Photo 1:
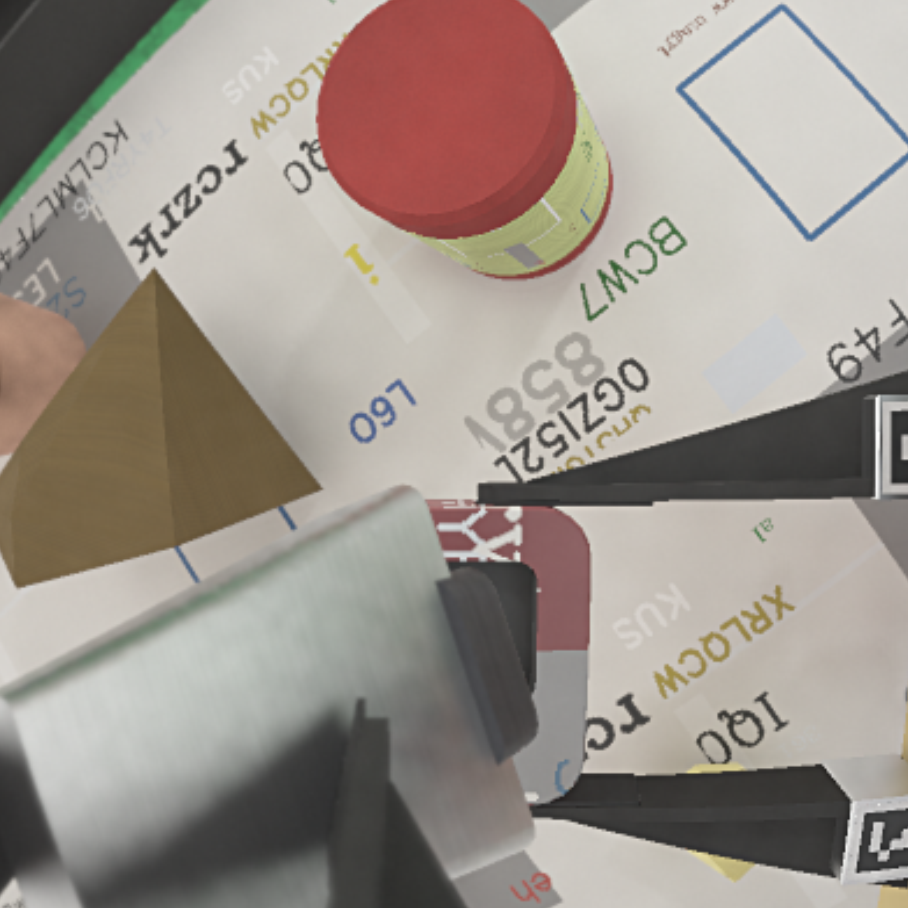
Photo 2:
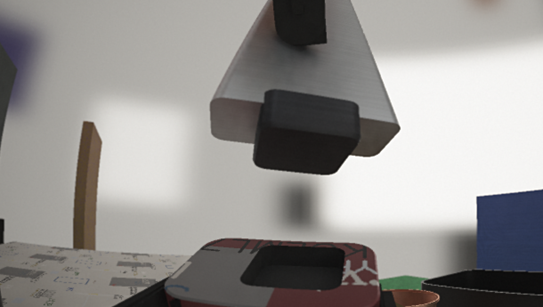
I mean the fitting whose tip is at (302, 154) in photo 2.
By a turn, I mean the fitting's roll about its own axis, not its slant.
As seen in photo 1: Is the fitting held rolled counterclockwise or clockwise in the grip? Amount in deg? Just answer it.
counterclockwise, 22.4°
